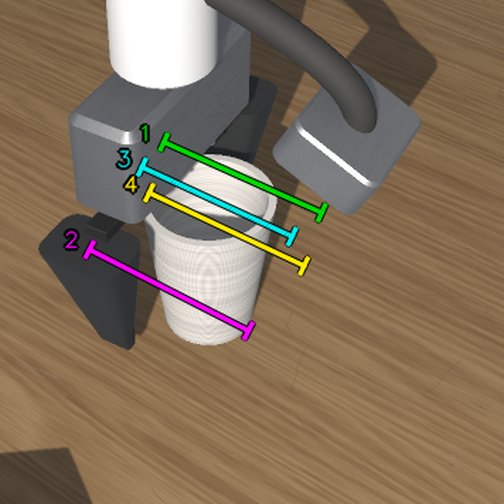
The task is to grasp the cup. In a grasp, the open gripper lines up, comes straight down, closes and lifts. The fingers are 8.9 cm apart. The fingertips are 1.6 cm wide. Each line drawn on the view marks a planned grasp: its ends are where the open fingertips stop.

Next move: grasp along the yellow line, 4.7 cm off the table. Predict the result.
It's held firmly, and lifts cleanly.
